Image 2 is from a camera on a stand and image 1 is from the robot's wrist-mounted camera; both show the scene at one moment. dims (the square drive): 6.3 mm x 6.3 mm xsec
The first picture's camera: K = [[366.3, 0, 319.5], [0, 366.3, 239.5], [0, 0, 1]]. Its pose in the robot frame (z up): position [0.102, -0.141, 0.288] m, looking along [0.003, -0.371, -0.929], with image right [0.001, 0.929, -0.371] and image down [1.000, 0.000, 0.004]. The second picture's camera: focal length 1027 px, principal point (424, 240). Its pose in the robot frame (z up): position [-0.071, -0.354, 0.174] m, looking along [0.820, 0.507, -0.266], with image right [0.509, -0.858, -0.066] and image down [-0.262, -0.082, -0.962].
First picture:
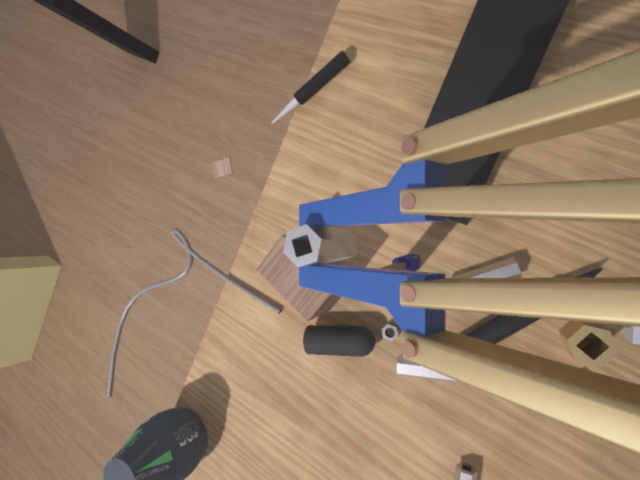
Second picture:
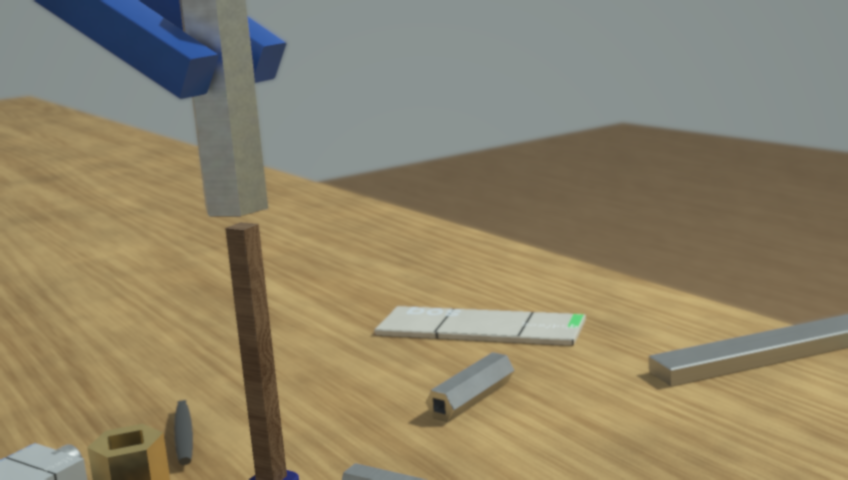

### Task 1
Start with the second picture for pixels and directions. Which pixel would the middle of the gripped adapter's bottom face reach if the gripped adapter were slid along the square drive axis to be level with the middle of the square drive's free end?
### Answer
(241, 247)
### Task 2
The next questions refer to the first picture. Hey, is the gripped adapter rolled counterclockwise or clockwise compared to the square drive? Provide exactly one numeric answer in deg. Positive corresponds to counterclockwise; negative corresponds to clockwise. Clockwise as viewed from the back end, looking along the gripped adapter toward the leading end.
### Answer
17.3
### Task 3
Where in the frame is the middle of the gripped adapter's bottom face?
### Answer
(344, 244)
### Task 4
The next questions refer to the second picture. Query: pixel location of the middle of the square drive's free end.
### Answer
(242, 226)
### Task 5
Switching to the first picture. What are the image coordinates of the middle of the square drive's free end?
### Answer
(377, 277)
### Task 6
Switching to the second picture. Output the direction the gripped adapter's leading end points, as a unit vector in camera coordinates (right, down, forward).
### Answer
[0.06, 0.96, 0.27]
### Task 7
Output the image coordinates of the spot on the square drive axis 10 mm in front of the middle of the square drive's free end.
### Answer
(237, 187)
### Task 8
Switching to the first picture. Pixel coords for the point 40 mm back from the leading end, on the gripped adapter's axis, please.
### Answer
(311, 245)
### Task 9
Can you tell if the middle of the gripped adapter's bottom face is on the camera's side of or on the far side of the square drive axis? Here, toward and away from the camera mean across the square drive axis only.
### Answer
Far side
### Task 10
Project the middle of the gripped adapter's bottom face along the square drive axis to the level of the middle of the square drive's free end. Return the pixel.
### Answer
(350, 244)
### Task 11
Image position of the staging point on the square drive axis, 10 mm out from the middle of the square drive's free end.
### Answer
(372, 279)
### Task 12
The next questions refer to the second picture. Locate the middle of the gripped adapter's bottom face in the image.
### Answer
(236, 209)
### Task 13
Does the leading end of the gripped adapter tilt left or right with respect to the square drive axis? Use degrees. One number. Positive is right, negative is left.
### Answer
0.0
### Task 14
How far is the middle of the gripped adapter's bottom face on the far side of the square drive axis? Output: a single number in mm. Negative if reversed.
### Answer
-21
